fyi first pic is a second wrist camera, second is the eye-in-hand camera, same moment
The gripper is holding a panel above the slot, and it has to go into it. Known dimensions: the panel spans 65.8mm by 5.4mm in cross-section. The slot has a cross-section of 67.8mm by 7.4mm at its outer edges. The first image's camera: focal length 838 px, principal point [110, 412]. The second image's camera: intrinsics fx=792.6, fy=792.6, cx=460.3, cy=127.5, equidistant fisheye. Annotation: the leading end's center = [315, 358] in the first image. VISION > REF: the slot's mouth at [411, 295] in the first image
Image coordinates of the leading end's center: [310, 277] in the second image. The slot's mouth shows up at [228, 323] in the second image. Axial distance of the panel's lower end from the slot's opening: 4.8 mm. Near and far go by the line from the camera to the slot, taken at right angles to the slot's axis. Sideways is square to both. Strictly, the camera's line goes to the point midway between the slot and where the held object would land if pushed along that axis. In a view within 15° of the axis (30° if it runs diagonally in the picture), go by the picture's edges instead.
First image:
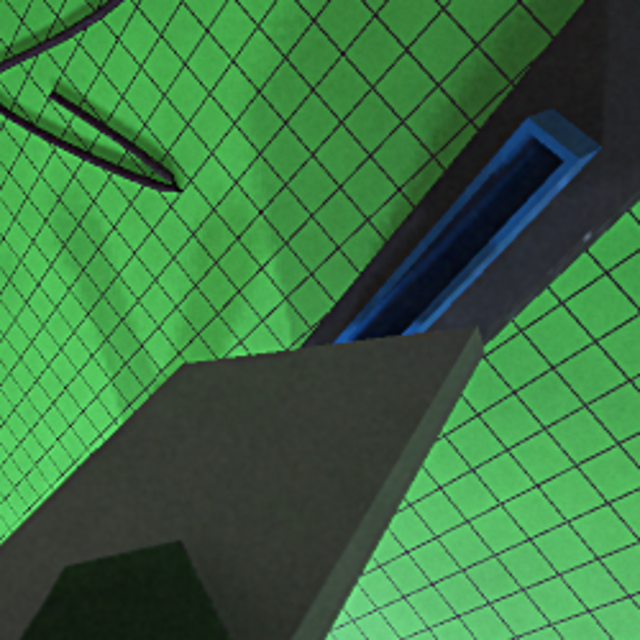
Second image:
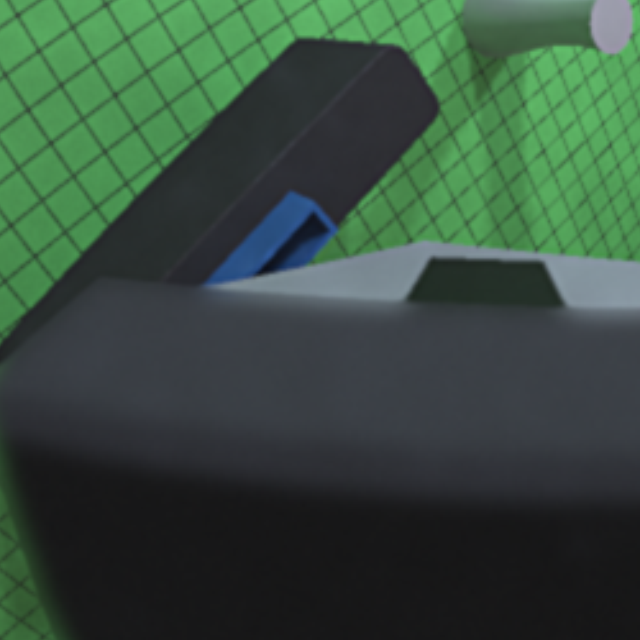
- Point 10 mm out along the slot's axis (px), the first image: [387, 310]
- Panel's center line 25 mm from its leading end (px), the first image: [260, 424]
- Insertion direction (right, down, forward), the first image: [0.66, -0.36, 0.66]
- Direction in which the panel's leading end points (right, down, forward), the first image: [0.56, -0.53, 0.64]
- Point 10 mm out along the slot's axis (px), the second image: [245, 338]
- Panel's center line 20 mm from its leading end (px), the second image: [348, 286]
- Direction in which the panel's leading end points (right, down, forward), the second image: [-0.57, 0.06, 0.82]
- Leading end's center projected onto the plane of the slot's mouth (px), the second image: [301, 271]
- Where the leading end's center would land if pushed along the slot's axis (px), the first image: [326, 350]

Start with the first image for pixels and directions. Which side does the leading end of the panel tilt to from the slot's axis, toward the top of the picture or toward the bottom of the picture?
Up

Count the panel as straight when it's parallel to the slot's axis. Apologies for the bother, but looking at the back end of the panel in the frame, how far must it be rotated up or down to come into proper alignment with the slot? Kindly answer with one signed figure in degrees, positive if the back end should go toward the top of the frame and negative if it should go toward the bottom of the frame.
+11.5°

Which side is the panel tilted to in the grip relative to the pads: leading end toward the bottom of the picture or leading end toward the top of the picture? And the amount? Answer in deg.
Up, 14.1°

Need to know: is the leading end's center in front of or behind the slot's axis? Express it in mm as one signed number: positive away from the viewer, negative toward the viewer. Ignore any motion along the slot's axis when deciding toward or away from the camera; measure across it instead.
22.1

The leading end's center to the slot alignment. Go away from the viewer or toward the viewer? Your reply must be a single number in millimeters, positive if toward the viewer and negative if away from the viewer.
22.1

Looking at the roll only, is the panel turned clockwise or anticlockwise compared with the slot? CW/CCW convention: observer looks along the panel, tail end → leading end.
Clockwise

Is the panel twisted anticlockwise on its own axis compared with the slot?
No

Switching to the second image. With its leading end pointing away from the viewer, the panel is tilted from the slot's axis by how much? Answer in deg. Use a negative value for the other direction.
9.9

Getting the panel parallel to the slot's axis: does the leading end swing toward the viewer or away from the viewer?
Toward
